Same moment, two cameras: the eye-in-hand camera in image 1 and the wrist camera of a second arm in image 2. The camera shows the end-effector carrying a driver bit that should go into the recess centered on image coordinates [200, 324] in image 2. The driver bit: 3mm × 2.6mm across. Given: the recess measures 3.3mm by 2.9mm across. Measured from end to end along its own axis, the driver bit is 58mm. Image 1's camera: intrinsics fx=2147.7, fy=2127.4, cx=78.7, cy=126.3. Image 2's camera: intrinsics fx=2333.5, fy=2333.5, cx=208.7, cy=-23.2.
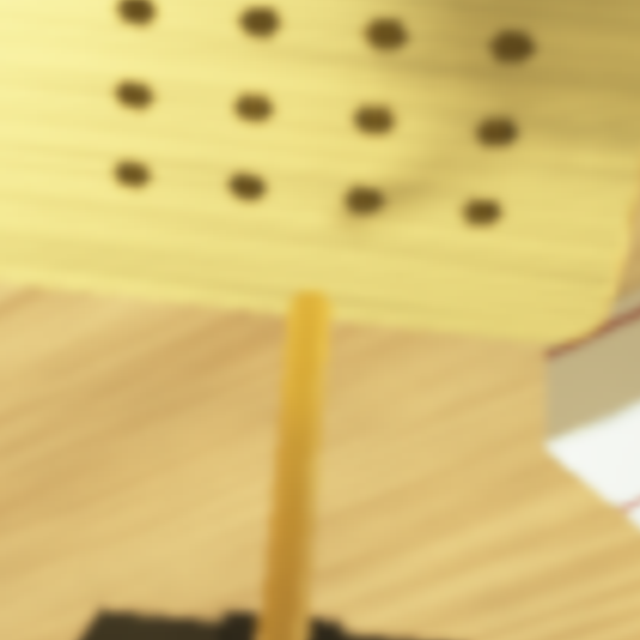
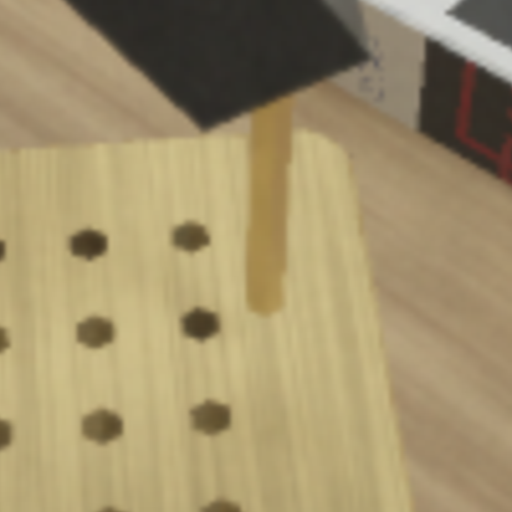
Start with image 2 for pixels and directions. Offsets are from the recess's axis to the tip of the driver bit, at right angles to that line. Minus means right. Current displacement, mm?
-5 mm
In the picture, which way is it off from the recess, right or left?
right
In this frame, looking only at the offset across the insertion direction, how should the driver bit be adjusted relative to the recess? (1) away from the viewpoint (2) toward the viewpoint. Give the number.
1
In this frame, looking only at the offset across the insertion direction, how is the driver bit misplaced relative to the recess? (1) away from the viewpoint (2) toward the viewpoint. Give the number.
2
